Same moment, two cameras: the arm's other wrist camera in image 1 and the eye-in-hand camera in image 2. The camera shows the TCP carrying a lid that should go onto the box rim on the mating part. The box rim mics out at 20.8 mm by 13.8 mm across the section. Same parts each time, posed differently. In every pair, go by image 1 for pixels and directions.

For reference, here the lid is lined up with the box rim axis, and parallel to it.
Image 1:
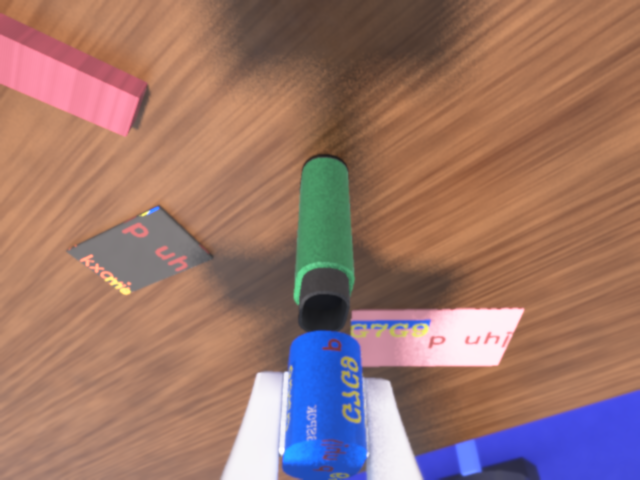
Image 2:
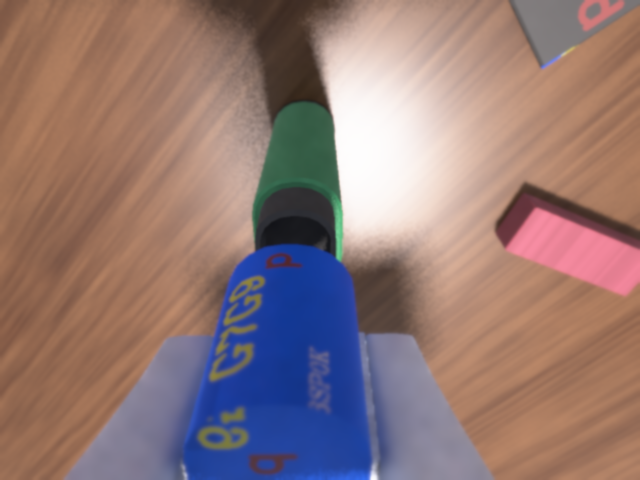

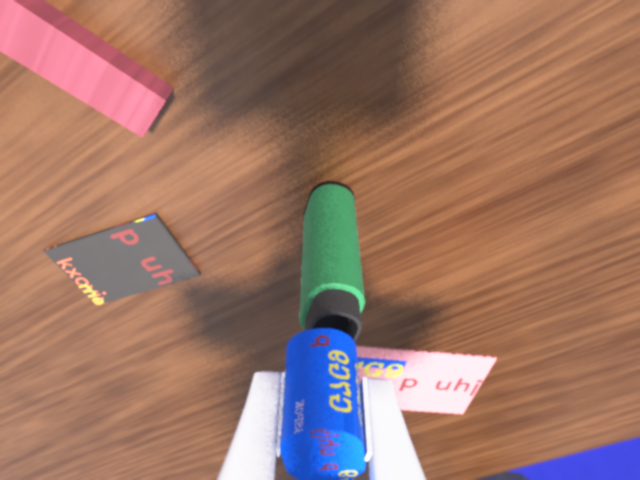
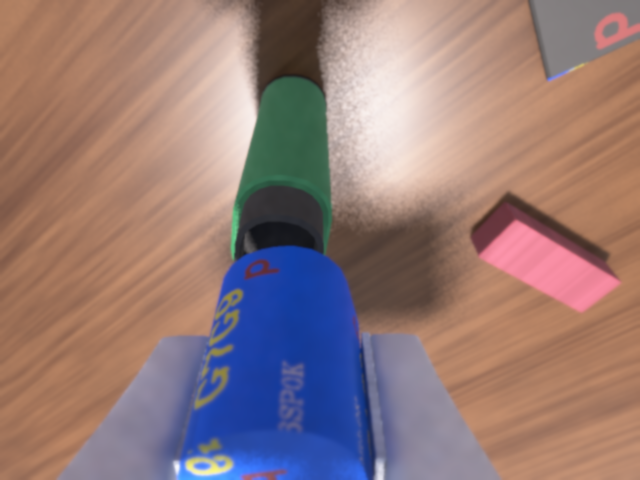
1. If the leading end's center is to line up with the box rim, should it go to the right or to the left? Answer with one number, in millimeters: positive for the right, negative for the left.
2.6
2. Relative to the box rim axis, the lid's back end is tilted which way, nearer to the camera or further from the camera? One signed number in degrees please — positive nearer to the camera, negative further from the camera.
0
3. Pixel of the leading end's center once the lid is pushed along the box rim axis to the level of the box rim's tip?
(322, 332)
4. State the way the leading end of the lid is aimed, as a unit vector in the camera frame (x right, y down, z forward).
[-0.01, -0.63, 0.78]
